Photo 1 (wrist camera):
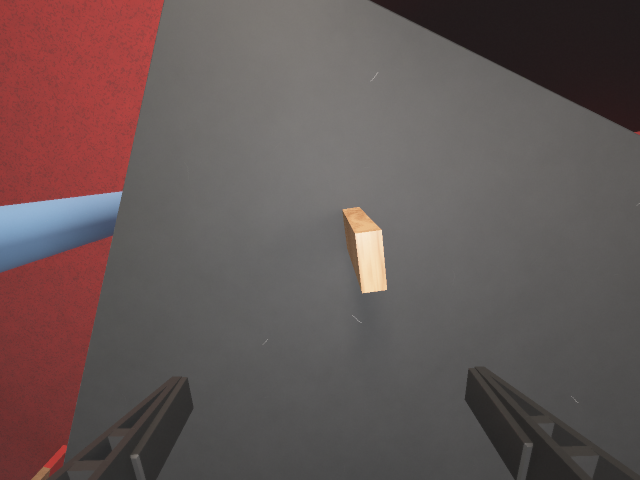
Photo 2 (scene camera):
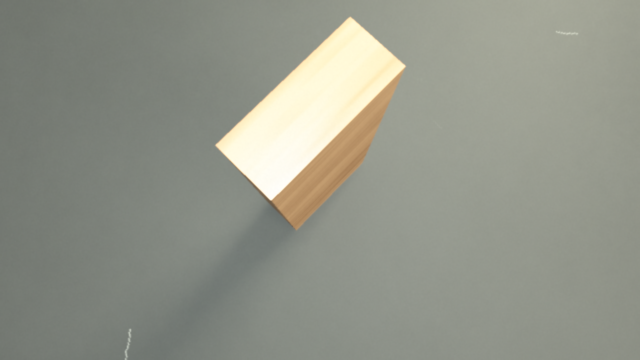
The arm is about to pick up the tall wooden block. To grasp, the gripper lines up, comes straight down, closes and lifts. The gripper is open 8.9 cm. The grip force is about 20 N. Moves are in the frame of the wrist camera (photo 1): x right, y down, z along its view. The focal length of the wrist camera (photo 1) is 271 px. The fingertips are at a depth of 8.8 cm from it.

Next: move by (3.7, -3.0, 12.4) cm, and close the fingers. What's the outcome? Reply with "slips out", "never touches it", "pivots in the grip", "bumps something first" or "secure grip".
never touches it

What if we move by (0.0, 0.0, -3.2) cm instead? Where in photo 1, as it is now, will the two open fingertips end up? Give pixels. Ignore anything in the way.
(117, 479) and (550, 466)

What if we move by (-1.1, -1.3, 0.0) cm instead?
(159, 351) and (433, 342)
